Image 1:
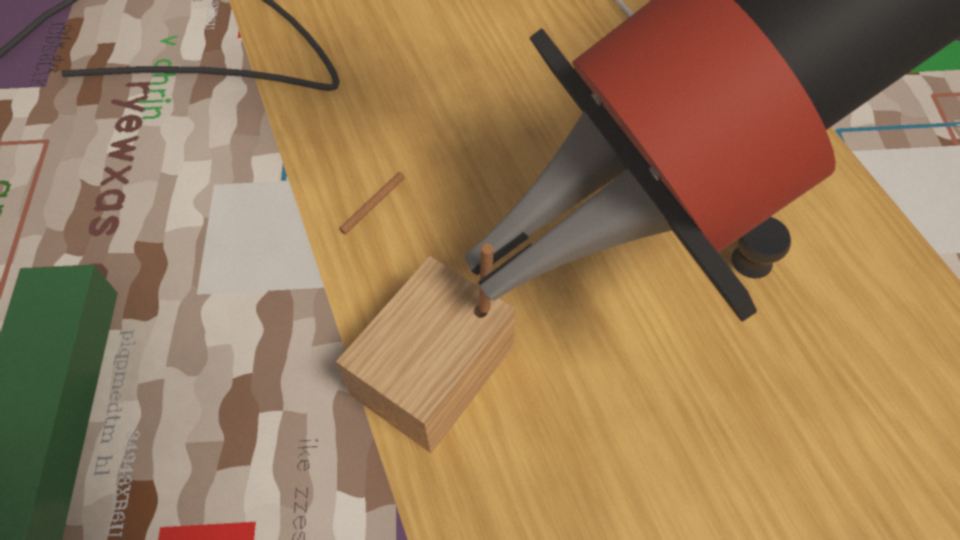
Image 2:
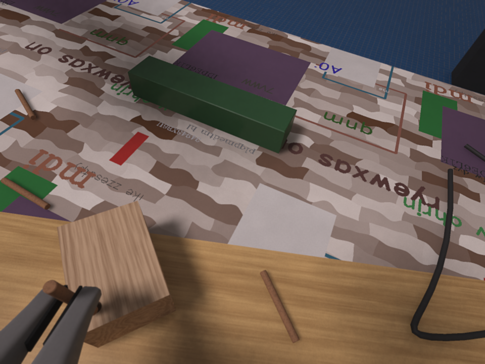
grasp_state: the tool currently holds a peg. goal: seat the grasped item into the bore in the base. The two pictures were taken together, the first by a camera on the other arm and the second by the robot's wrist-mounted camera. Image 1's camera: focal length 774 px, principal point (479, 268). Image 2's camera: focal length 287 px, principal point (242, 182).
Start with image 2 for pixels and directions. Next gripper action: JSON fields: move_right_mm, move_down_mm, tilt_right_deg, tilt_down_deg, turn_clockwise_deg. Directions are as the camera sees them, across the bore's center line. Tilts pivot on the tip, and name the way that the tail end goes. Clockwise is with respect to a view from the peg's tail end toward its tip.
{"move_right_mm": 0.0, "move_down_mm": -1.7, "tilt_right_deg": 0, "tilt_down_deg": -2, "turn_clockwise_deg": 0}
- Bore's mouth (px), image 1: (480, 311)
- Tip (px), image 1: (484, 308)
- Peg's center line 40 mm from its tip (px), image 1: (487, 249)
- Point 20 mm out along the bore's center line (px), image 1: (479, 284)
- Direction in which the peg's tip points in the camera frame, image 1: [-0.01, 0.53, 0.84]
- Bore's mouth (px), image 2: (95, 307)
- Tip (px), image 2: (92, 310)
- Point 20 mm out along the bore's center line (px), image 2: (78, 295)
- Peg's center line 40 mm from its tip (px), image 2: (50, 286)
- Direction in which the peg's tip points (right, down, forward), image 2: [-0.09, 0.56, 0.82]
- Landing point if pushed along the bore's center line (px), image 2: (93, 311)
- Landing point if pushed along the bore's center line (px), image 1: (484, 309)
